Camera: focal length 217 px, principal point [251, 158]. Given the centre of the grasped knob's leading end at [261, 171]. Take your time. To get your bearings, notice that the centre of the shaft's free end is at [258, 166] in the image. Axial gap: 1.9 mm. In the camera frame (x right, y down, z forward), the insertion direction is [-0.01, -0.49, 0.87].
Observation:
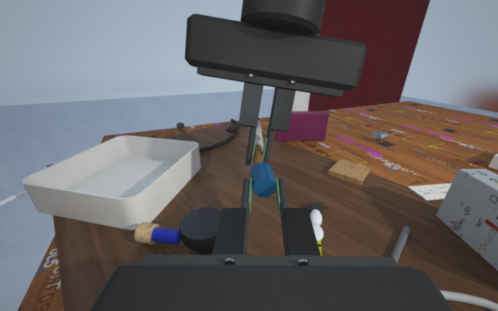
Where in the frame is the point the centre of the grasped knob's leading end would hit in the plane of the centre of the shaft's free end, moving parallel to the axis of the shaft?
[260, 170]

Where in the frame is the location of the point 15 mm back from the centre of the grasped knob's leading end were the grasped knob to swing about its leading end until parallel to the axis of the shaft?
[262, 181]

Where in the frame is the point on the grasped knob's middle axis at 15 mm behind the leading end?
[263, 181]

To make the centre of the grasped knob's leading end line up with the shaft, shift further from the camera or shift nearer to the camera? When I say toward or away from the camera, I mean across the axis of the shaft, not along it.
nearer

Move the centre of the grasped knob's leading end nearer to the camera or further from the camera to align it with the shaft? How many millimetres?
4.6 mm nearer

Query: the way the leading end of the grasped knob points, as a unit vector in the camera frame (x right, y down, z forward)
[-0.08, -0.49, 0.87]
